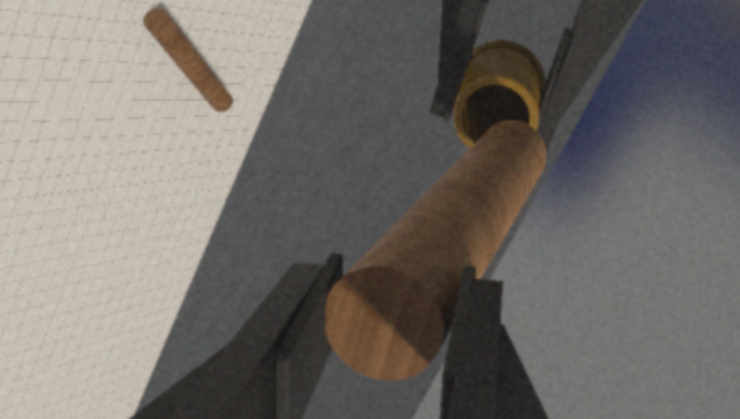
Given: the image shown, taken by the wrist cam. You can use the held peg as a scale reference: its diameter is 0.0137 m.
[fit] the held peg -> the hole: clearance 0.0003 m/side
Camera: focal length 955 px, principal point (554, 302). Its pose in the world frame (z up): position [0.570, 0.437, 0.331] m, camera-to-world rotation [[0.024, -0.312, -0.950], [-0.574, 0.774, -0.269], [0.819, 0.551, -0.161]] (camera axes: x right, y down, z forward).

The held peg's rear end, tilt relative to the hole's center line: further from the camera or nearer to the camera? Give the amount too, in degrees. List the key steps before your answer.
Tip at (512, 154)
50 mm back along its center line: (461, 221)
If it were straight, that would be at (500, 258)
The difference has a component of 29.3 px nearer to the camera
At about 5.94 px/mm, that's 29.3 / 5.94 = 4.9 mm
Its rear end leans asin(4.9 / 50) = 6° that way, so its tip points further from the camera
=> 6 degrees nearer
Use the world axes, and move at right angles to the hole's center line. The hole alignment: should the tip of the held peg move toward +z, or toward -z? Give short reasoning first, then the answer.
Move to the right ≈ -4.4 mm, along [-0.10, -0.48, 0.87]
Move further from the camera ≈ -3.8 mm, along [-0.71, 0.65, 0.28]
z: -4.4 × 0.87 + -3.8 × 0.28 = -4.9 mm
=> -z
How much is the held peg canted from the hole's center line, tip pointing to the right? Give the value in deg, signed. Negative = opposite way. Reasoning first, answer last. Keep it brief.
Tip at (512, 154)
50 mm back along its center line: (461, 221)
If it were straight, that would be at (500, 258)
The difference has a component of 44.1 px to the left
At about 6.51 px/mm, that's 44.1 / 6.51 = 6.8 mm
Its rear end leans asin(6.8 / 50) = 8° that way, so its tip points to the right
=> 8
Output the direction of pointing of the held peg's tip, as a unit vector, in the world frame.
[-0.77, -0.59, -0.25]
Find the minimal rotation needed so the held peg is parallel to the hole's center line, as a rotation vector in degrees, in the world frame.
[5, -8, 3]
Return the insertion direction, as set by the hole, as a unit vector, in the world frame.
[-0.70, -0.59, -0.40]
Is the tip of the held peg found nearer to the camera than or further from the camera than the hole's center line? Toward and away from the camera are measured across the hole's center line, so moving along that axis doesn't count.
Further
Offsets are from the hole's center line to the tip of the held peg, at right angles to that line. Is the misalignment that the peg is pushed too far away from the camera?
Yes
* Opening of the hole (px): (495, 118)
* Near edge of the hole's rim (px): (500, 84)
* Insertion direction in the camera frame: [0.00, -0.46, 0.89]
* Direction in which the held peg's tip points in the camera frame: [0.12, -0.35, 0.93]
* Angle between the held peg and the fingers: 8 degrees
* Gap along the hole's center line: 9.7 mm
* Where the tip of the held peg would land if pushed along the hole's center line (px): (514, 139)
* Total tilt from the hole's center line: 10 degrees
